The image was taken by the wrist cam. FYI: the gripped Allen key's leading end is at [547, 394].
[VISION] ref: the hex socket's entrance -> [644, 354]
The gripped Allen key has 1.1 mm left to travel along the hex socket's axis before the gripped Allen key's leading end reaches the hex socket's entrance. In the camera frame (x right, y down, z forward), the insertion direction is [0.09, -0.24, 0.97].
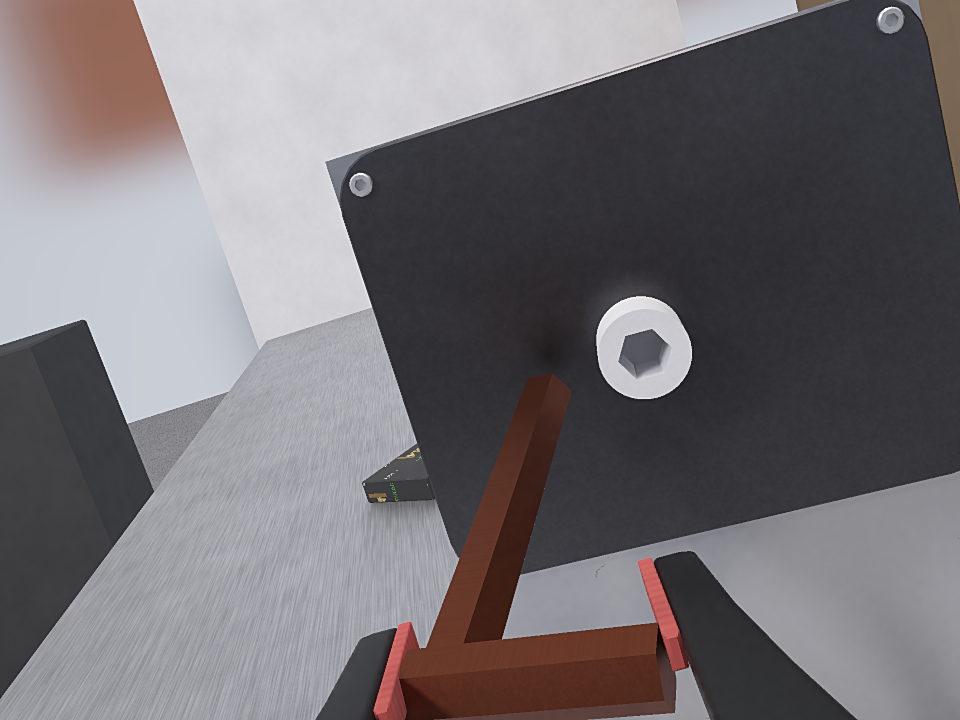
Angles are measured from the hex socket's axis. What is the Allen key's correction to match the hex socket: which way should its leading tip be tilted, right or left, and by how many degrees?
Left, 7.1 degrees

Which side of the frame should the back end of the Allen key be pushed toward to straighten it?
Right

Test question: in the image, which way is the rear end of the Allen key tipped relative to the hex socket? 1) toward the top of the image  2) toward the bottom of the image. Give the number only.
2

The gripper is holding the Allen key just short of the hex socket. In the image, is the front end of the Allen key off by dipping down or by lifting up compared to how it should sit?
up

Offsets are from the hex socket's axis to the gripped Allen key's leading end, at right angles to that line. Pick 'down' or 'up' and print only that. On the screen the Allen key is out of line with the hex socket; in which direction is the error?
down

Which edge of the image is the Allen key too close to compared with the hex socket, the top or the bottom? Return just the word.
bottom
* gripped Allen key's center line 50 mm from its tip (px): [486, 578]
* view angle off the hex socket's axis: 14.3°
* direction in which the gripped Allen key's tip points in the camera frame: [0.22, -0.44, 0.87]
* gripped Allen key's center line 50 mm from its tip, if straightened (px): [536, 506]
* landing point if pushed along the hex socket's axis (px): [547, 392]
